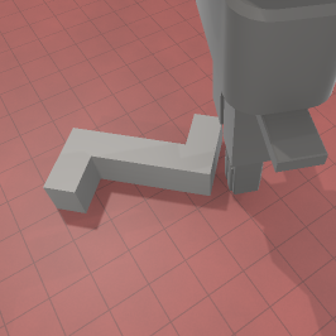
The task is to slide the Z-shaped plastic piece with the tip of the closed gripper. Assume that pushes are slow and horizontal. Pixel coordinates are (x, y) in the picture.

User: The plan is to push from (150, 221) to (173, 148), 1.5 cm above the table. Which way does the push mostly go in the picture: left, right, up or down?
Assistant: up

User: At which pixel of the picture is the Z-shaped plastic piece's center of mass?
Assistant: (142, 162)

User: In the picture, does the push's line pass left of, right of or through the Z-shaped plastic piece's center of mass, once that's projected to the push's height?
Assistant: Right of it

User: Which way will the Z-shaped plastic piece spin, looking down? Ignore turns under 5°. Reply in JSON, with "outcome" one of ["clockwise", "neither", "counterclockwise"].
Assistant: {"outcome": "counterclockwise"}
